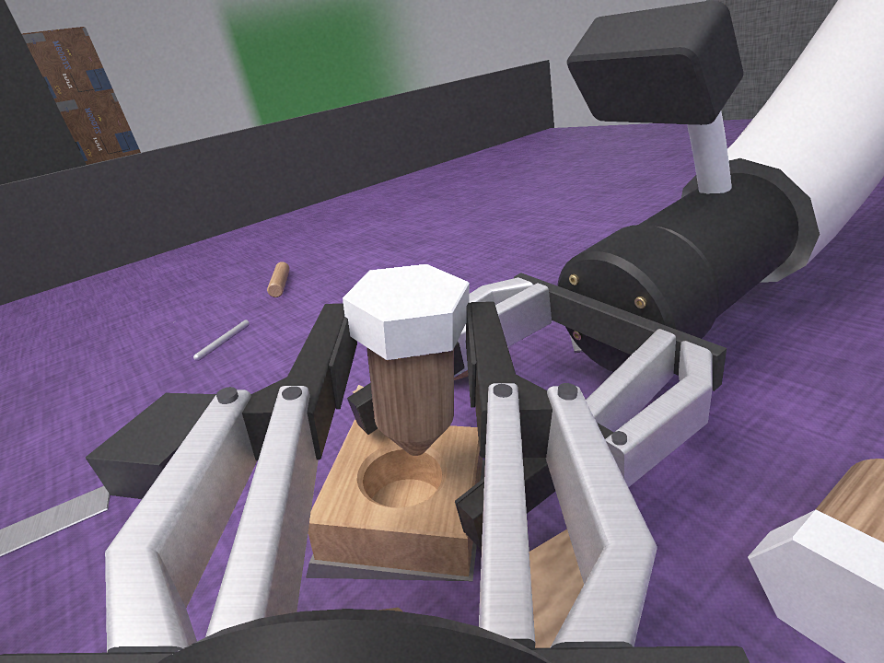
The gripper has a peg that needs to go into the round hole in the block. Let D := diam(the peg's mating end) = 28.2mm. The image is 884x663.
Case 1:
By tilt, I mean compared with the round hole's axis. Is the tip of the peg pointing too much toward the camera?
No

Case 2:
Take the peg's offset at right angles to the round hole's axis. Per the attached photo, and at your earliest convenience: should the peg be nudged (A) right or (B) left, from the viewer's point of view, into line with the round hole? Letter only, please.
B
